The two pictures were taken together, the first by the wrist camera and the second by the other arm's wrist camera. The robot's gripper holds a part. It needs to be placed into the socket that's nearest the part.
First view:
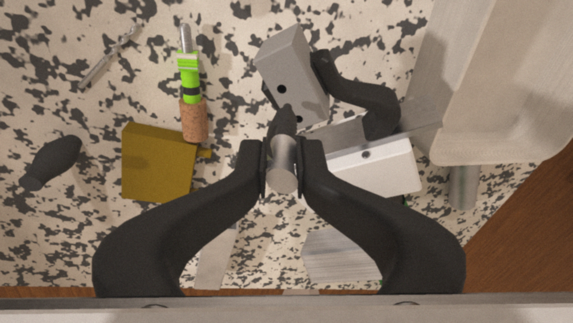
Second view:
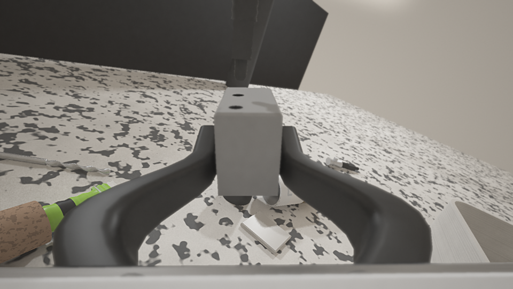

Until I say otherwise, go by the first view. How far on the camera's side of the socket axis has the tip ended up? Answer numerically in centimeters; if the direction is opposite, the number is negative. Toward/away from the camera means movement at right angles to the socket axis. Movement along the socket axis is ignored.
-0.37
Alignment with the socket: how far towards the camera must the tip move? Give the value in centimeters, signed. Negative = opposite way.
0.37
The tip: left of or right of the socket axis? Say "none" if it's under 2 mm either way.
Right
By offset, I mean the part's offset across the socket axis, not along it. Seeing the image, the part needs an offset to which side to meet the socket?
The left
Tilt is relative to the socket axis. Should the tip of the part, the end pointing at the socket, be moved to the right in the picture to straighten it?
Yes
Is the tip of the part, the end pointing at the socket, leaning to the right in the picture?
No
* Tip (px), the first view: x=287, y=106
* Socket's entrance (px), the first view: x=281, y=89
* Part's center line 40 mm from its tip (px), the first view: x=283, y=167
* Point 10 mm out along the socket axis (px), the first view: x=278, y=100
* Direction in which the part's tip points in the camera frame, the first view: [0.04, -0.67, 0.74]
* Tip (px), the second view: x=240, y=79
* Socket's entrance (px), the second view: x=238, y=95
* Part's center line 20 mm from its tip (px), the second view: x=244, y=12
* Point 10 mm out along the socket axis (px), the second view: x=237, y=67
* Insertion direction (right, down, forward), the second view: [-0.02, 0.92, 0.40]
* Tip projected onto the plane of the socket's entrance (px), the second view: x=240, y=98
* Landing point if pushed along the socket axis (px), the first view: x=289, y=98
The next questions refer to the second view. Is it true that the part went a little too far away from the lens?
No
